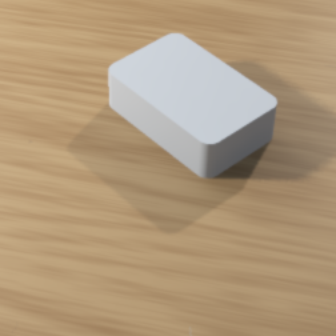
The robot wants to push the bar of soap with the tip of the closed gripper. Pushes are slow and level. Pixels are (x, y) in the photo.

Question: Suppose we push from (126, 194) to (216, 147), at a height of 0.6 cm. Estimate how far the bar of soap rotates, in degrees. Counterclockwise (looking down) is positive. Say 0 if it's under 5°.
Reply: 23
